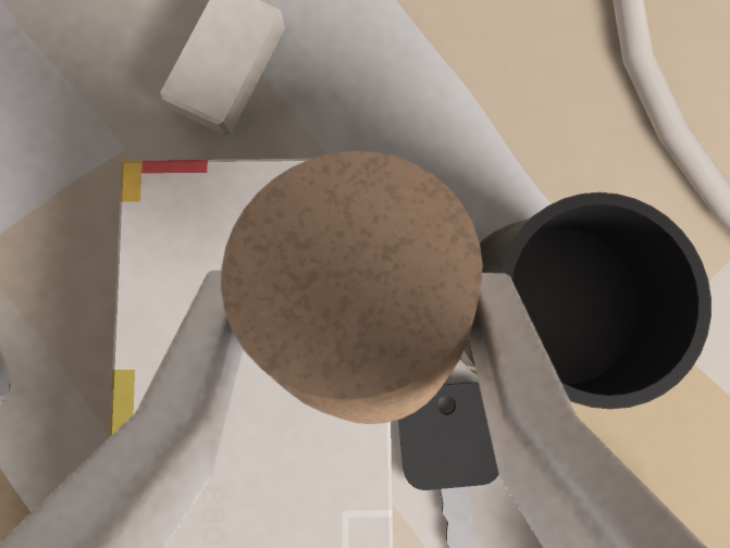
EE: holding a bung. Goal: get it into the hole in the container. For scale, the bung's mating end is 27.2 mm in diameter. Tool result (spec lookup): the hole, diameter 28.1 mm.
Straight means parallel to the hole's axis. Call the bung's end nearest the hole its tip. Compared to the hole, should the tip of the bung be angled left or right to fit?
Left.
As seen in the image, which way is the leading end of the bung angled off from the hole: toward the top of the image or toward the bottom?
bottom
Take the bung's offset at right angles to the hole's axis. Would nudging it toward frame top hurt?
No
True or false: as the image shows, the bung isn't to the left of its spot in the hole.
False
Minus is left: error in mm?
-34.7 mm
